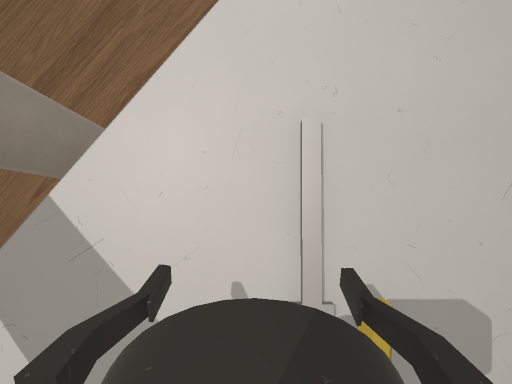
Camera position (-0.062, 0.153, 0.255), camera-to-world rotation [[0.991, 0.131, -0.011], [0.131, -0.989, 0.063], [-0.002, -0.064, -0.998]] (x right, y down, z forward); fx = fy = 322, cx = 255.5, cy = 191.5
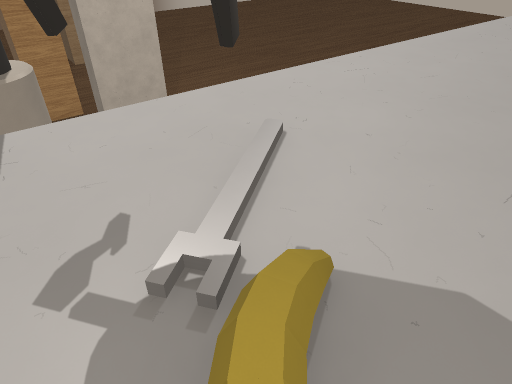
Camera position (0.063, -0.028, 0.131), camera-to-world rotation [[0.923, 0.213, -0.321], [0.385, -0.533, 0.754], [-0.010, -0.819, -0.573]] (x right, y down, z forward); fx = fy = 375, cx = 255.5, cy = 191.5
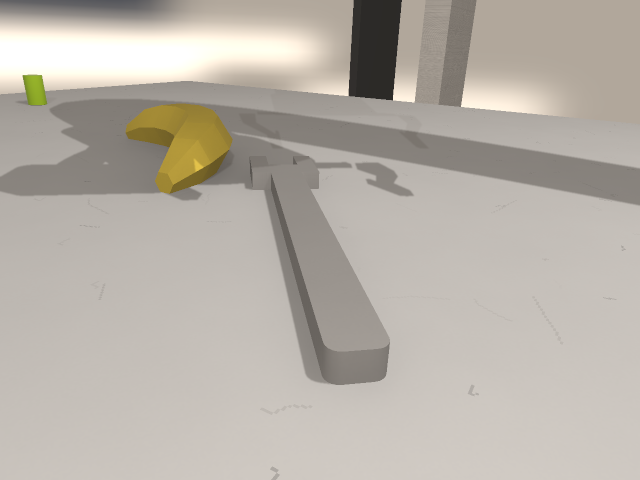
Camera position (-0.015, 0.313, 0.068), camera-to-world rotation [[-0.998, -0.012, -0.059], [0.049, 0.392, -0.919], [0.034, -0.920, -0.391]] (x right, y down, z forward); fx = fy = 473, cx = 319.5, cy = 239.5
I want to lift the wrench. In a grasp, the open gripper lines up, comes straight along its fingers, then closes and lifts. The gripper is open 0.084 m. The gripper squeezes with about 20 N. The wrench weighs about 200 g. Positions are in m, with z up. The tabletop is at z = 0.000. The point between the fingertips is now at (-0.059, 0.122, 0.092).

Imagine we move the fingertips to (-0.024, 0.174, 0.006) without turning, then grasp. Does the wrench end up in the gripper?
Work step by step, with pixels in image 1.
Open fingertips: (255, 191) and (364, 193)
Their height above the table: 0.006 m
Way in: clear.
The fingers overlap it by 0.004 m from their tips.
Width at the pads: 0.014 m
Once gripped, the pads press on it head-on.
Weight: about 200 g
Center of mass: (311, 241)
The pads can hold that.
Answer: Yes

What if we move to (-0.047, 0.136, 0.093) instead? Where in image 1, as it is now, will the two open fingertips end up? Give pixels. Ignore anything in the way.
(198, 248) and (367, 251)

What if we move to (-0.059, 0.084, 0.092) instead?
(160, 351) and (331, 354)
